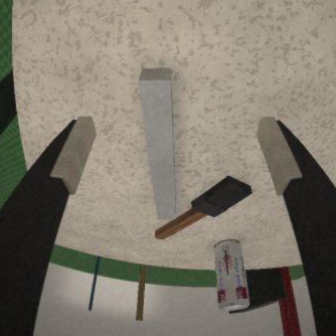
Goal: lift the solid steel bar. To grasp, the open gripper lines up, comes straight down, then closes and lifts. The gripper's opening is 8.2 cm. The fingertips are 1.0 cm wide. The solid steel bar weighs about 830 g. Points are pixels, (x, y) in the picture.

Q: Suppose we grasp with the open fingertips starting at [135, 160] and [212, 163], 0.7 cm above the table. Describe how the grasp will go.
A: It's held firmly, and lifts cleanly.
